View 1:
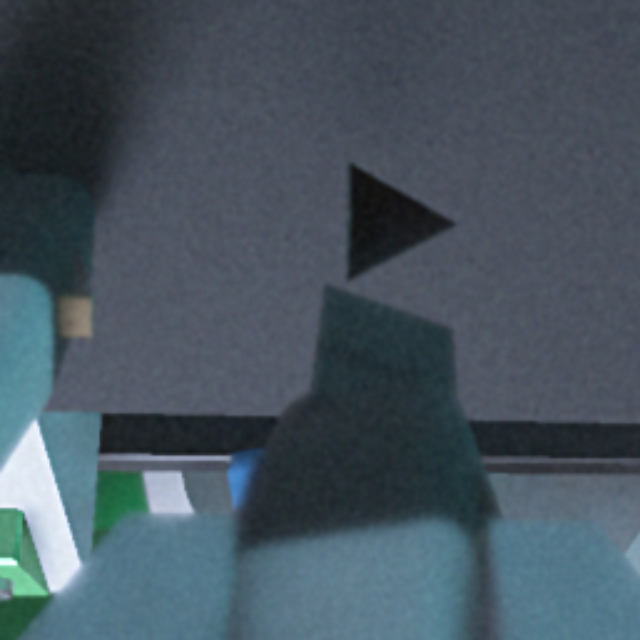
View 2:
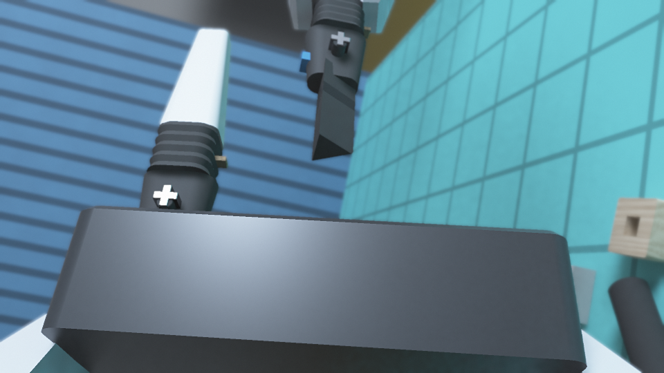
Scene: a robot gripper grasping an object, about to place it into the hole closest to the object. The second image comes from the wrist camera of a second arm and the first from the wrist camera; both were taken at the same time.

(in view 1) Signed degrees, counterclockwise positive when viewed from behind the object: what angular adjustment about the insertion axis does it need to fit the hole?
-11

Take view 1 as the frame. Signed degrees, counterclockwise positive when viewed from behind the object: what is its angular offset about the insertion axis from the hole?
+11

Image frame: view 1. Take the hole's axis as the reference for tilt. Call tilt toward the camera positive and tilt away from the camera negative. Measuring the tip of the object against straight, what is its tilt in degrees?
-5°

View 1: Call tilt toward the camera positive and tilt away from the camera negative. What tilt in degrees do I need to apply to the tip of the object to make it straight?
+5°

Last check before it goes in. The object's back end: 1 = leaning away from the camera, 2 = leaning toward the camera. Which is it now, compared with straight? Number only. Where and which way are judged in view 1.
2
